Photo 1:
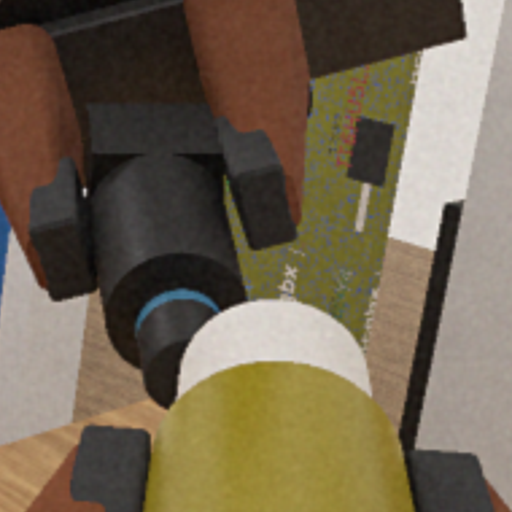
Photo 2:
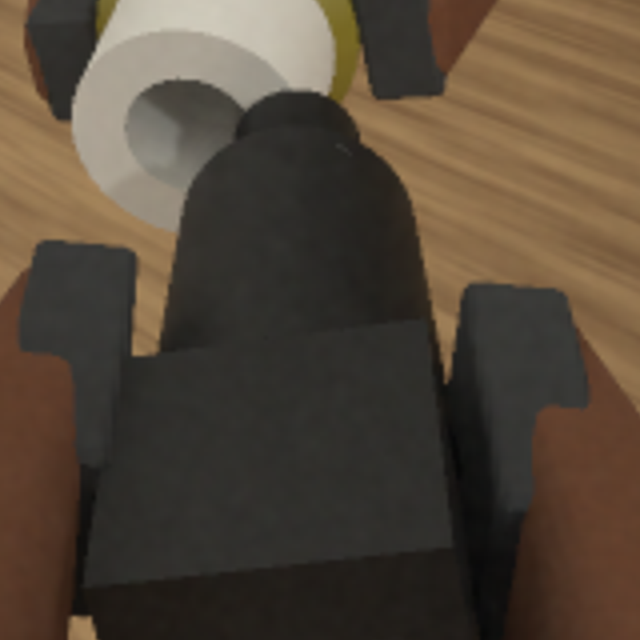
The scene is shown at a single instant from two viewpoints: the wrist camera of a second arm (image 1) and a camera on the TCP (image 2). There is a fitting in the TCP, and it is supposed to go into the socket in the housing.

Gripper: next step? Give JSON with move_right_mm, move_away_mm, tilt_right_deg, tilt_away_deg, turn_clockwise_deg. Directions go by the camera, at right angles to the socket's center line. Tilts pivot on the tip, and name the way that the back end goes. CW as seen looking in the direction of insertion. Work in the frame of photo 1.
{"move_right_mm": 7.2, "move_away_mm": -0.3, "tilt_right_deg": 9, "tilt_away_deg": 3, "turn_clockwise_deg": 0}
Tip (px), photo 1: (189, 377)
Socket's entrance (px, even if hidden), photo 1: (273, 383)
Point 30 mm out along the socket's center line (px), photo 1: (269, 240)
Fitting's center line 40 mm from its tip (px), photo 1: (150, 184)
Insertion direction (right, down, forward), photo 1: [-0.09, 0.37, -0.93]
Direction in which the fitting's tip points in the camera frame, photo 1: [0.07, 0.42, -0.90]
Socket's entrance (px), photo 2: (190, 136)
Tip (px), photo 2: (297, 142)
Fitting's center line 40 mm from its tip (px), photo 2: (300, 603)
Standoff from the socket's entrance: 0.8 mm
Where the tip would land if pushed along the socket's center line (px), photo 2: (298, 135)
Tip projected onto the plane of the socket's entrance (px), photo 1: (188, 382)
